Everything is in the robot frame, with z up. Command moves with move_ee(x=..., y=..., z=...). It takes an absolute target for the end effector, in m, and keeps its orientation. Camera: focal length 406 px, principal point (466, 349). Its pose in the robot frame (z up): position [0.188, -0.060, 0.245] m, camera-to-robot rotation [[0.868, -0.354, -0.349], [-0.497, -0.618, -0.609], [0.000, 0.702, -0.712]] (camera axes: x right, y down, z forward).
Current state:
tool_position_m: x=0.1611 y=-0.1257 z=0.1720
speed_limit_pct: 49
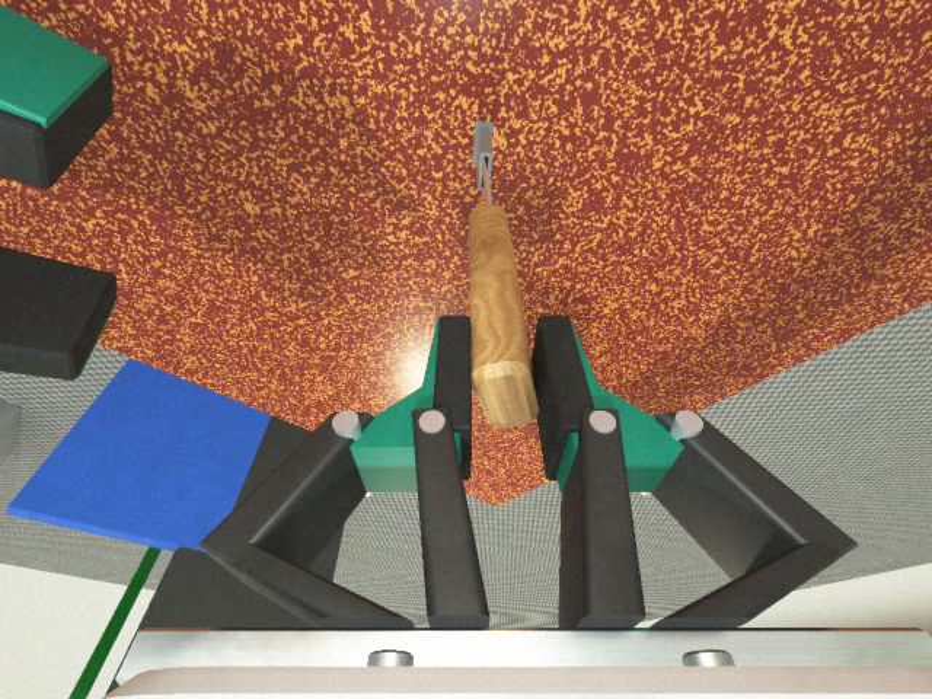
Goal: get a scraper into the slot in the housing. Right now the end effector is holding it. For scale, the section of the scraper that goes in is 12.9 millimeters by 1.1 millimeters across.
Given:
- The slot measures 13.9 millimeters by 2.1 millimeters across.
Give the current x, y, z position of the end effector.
x=0.1611 y=-0.1257 z=0.1720
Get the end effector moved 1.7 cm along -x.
move_ee(x=0.1441, y=-0.1257, z=0.1720)
